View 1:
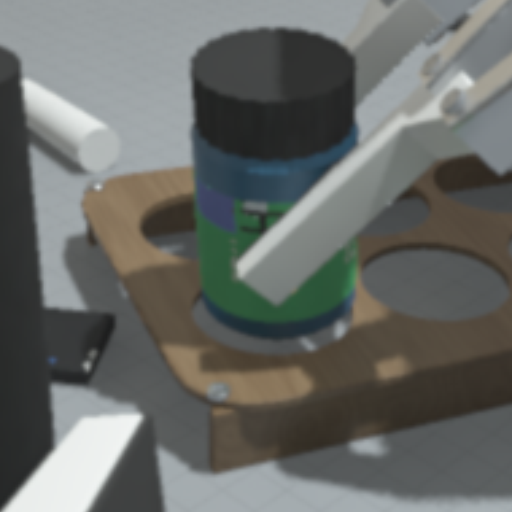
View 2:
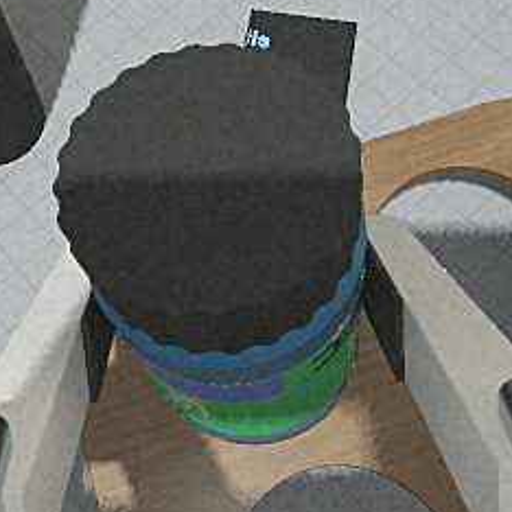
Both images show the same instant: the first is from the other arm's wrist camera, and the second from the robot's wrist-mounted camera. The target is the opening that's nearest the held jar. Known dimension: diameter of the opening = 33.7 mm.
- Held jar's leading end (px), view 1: [279, 298]
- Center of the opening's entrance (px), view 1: [273, 308]
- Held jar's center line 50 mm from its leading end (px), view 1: [274, 82]
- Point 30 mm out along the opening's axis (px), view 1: [278, 179]
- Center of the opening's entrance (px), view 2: [251, 334]
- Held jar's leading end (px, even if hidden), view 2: [252, 337]
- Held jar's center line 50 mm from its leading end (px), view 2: [209, 185]
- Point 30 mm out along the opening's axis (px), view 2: [252, 272]
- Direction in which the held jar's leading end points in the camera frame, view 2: [0.14, 0.49, 0.86]
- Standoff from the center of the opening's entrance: 2.5 mm
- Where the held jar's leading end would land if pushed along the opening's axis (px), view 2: [252, 341]
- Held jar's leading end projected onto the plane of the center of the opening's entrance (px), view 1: [279, 308]
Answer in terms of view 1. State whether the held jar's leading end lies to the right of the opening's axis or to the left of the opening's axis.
Right
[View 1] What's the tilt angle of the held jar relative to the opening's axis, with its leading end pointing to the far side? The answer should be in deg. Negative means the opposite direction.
5.3
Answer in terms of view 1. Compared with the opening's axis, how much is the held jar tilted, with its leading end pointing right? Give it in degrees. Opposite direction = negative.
3.0
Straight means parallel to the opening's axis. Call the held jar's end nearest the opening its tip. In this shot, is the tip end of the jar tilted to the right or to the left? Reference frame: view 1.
It's tilted to the right.
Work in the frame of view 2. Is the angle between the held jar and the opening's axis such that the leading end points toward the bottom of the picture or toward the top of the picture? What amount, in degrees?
Down, 3.4 degrees
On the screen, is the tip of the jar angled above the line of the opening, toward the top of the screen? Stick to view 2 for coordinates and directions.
No
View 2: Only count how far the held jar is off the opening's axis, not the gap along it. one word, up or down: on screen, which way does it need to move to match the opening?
up
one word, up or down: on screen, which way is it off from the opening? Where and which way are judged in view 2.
down
